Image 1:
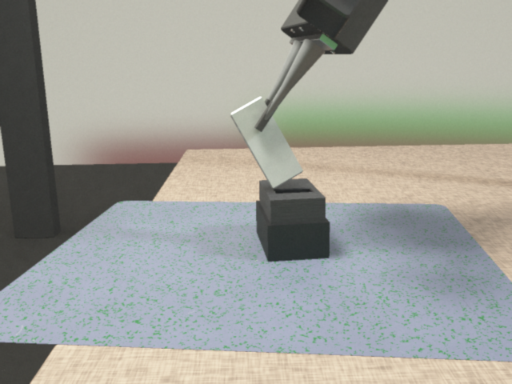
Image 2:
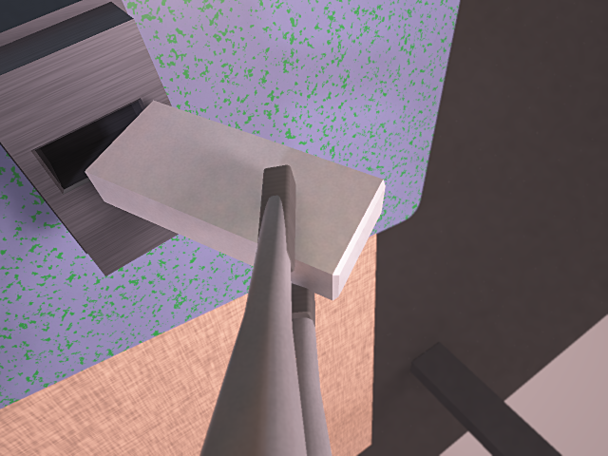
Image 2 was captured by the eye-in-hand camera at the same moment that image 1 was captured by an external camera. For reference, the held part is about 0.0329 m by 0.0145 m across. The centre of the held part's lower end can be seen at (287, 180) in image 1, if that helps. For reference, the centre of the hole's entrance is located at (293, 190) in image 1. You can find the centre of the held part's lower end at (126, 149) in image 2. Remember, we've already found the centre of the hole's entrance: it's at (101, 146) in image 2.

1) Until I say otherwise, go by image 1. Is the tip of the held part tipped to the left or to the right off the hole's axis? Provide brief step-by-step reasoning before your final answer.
Tip at (287, 180)
50 mm back along its center line: (261, 134)
If it were straight, that would be at (287, 128)
The difference has a component of 26.0 px to the left
At about 1.06 px/mm, that's 26.0 / 1.06 = 24.5 mm
Its rear end leans asin(24.5 / 50) = 29° that way, so its tip points to the right
Answer: right

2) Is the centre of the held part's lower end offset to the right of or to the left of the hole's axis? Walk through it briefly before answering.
Tip at (287, 180), hole at (293, 190)
Gap along the axis ≈ 10.6 mm
Pushed straight in, it lands at (287, 191)
Its miss has a component of 5.7 px to the left
Scale that way ≈ 1.04 px/mm
Offset = 5.7 / 1.04 = 5.5 mm
Answer: left

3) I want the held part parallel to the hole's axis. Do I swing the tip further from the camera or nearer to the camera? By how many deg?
further, 7°

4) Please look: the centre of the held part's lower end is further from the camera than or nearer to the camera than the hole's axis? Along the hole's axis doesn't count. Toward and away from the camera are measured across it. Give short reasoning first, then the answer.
Image 1: tip at (287, 180), hole at (293, 190)
Image 2: tip at (126, 149), hole at (101, 146)
Let g be the gap along the axis, d the offset away from image 1's camera, and s the offset to the right in image 1
s ≈ -5.5 mm
In image 1 it looks 9.7 mm out along the axis: 0.97 g + 0.24 d = 9.7
In image 2 it looks 4.2 mm out along the axis: 0.48 g + 0.85 d - 0.2 s = 4.2
Solving: g = 10.6 mm, d = -2.3 mm
Answer: nearer
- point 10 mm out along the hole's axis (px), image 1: (293, 180)
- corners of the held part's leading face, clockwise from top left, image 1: (273, 188), (300, 172), (302, 172), (274, 188)
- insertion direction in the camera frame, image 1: [0.02, 0.97, 0.24]
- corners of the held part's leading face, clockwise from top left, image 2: (149, 104), (160, 131), (102, 195), (86, 169)
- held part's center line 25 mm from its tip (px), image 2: (190, 174)
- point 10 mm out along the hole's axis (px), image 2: (110, 160)
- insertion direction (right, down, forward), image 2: [-0.56, -0.53, 0.64]
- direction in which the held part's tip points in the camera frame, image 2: [-0.89, -0.35, 0.29]
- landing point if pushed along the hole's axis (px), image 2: (115, 135)
